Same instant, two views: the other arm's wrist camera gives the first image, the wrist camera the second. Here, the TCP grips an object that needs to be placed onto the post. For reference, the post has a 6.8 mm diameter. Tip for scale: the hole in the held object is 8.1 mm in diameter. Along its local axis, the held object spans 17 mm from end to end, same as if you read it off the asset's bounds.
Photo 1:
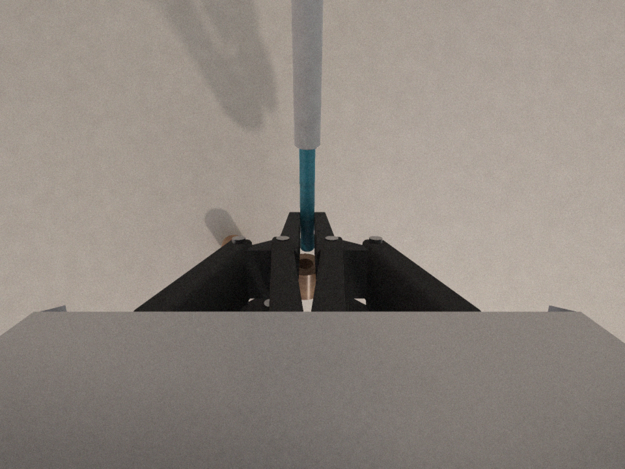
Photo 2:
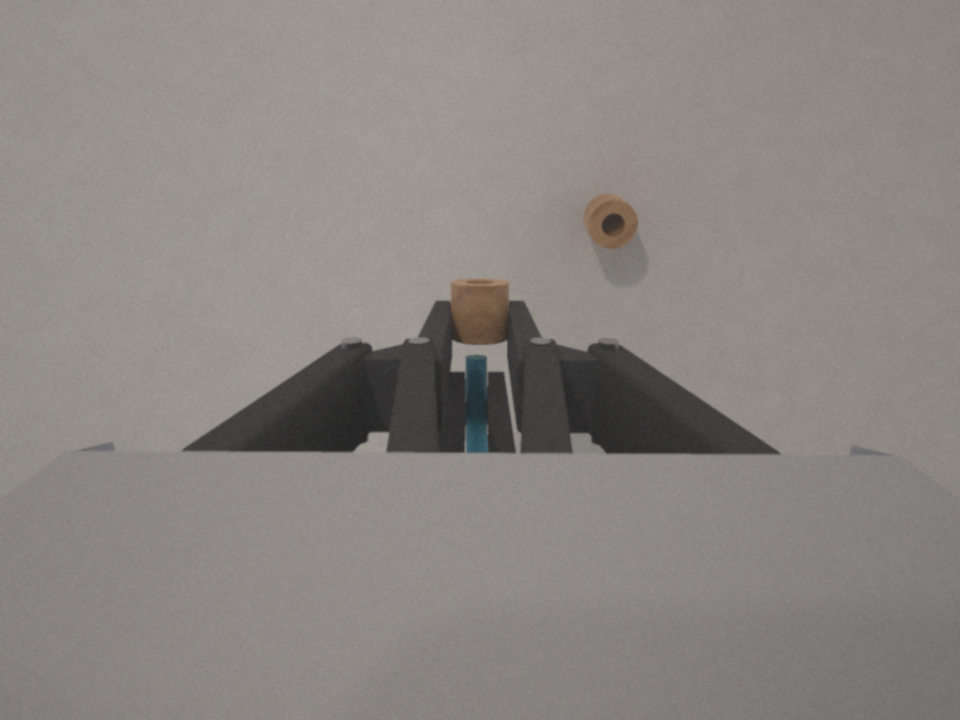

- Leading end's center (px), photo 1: (305, 263)
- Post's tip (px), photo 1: (307, 247)
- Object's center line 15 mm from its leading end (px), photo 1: (304, 285)
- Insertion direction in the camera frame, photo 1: [0.00, -0.80, -0.60]
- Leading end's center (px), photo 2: (479, 338)
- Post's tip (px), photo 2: (476, 357)
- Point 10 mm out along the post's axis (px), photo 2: (476, 325)
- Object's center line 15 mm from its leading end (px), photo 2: (479, 288)
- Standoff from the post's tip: 7 mm
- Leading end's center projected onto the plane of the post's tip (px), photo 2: (479, 360)
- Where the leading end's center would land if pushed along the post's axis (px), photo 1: (305, 253)
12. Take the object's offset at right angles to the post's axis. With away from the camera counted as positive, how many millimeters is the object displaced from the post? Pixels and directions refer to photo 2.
-4 mm
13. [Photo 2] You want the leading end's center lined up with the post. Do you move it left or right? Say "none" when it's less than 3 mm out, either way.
none
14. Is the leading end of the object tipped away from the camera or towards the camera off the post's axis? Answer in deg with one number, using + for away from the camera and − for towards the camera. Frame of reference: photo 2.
1
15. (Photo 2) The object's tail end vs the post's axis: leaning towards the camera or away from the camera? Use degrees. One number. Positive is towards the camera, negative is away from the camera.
1
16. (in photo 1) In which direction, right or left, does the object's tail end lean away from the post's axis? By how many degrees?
0°
